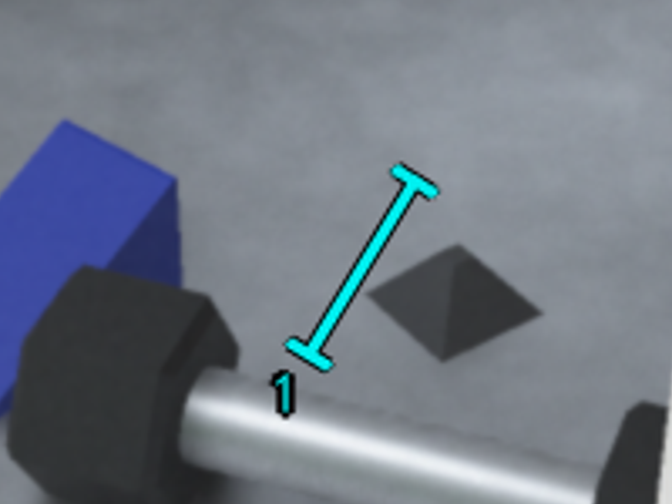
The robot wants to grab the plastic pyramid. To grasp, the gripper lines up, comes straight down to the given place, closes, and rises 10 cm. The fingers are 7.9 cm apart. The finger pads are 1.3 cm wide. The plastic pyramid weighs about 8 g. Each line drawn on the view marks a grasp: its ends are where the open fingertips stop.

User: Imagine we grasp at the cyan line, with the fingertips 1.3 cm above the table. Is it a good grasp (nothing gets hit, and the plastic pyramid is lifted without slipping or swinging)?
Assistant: No
